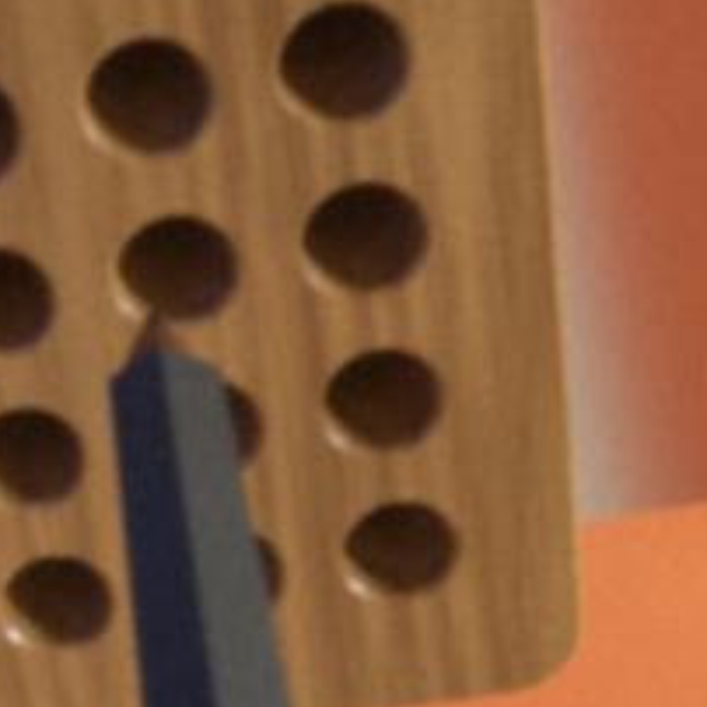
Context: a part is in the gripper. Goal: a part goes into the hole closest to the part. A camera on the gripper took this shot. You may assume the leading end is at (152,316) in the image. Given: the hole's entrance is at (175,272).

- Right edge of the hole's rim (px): (235,261)
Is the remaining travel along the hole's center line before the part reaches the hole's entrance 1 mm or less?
No
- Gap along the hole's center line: 7.7 mm
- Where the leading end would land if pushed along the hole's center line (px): (146,278)
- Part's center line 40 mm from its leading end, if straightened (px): (196,579)
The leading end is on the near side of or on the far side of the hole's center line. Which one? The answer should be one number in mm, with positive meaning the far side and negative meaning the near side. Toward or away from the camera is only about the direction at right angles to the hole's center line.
0.0
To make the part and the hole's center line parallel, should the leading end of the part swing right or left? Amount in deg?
0°
